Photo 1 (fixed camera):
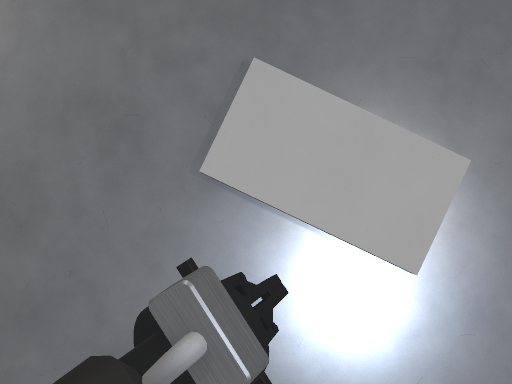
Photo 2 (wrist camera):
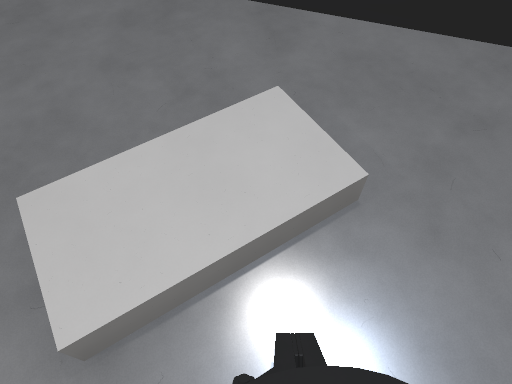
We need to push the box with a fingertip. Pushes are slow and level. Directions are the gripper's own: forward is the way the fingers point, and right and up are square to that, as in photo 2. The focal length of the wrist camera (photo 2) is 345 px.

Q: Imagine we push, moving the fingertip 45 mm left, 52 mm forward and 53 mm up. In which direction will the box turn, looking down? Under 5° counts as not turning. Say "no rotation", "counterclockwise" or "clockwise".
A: no rotation

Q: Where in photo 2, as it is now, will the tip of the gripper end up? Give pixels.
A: (209, 208)

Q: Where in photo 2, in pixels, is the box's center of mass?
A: (198, 198)

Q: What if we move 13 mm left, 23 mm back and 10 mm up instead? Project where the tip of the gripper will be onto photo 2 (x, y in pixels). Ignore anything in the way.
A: (267, 358)

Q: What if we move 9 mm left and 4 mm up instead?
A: (274, 337)

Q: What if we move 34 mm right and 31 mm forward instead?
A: (351, 310)

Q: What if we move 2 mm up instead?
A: (294, 340)
